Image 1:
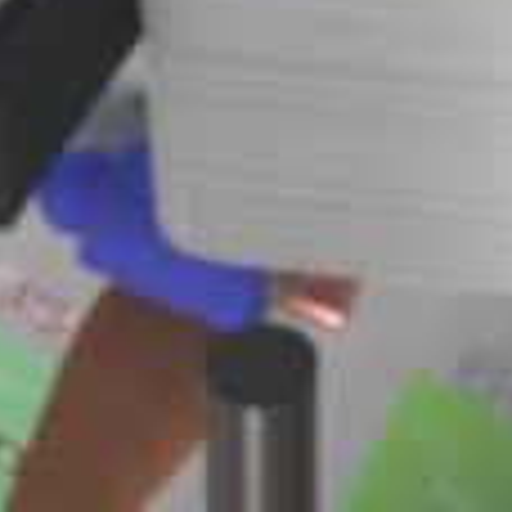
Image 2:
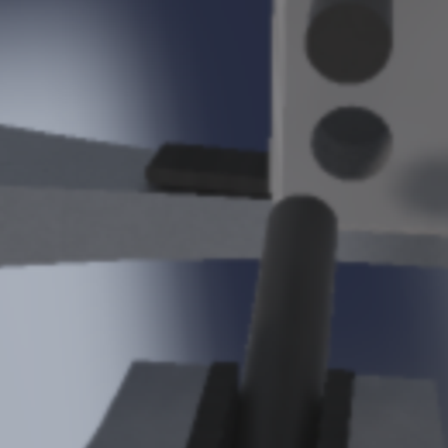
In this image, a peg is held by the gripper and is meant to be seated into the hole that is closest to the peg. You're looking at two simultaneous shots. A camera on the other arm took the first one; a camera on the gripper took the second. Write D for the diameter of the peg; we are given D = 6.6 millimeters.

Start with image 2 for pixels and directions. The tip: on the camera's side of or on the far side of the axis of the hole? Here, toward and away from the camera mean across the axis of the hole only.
far side
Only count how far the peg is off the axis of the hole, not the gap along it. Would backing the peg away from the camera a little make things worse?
Yes
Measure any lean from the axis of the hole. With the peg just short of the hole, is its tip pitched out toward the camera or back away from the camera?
Out toward the camera
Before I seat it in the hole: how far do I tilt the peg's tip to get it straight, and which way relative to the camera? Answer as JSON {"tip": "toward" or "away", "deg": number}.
{"tip": "away", "deg": 3}
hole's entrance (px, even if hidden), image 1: (350, 189)
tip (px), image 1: (261, 364)
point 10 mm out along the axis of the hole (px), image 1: (355, 326)
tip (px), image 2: (302, 226)
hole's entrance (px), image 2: (351, 144)
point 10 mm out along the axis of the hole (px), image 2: (348, 186)
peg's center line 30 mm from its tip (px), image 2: (280, 409)
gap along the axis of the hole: 9.5 mm
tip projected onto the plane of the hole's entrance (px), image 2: (308, 184)
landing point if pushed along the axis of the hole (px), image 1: (253, 231)
